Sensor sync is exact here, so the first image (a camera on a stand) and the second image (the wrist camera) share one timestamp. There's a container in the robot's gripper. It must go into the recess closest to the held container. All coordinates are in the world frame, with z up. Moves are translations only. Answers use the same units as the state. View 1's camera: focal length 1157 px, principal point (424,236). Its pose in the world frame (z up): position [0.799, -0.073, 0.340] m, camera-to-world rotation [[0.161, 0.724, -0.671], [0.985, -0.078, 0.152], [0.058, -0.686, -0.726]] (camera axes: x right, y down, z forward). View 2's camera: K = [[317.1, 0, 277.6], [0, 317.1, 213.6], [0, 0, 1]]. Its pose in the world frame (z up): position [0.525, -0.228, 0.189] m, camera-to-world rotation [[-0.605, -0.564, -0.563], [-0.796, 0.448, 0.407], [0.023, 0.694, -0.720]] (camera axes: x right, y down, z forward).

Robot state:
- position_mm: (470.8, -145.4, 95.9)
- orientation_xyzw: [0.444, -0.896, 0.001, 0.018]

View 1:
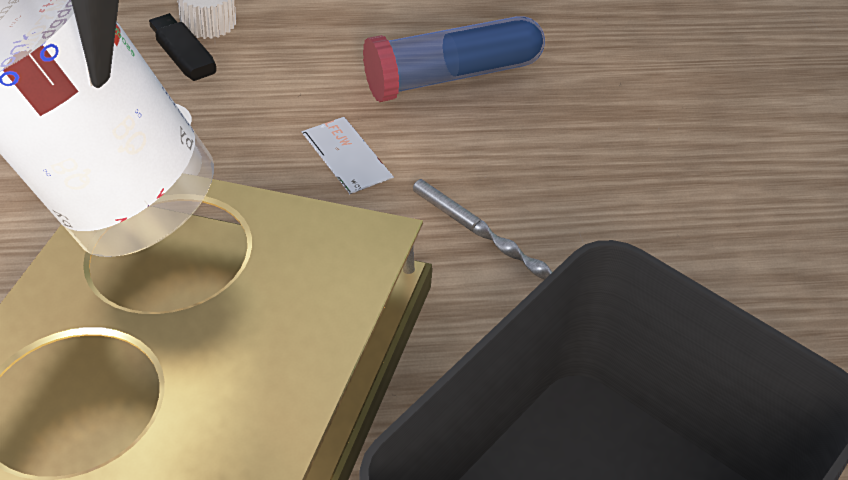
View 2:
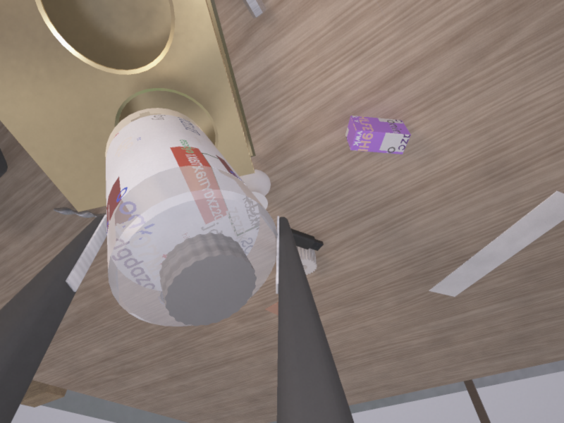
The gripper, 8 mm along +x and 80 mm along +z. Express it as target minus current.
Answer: (8.0, 0.0, 80.0)
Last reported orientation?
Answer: [0.444, -0.896, 0.001, 0.018]
